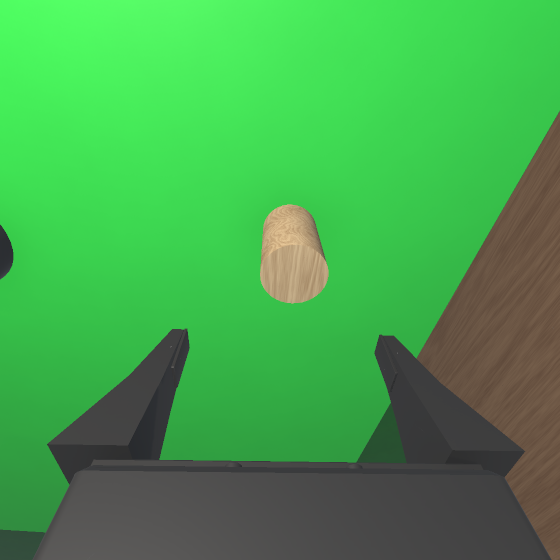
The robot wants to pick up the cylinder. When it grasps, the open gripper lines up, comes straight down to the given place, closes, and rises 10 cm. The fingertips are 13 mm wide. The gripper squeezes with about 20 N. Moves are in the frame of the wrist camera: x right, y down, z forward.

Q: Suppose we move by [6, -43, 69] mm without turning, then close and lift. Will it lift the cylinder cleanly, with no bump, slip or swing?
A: Yes.

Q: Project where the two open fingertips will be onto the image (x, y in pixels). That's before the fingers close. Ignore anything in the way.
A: [225, 258] and [356, 263]

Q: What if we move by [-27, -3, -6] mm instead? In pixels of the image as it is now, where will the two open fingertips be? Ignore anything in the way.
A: [127, 333] and [324, 339]

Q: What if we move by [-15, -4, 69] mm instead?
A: [194, 315] and [325, 319]

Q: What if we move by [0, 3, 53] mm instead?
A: [211, 328] and [352, 332]

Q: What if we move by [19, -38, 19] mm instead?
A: [234, 261] and [401, 268]

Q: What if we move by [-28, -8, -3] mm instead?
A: [127, 321] and [320, 327]

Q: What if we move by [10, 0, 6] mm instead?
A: [212, 335] and [392, 341]

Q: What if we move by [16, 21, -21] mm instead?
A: [213, 396] and [427, 401]
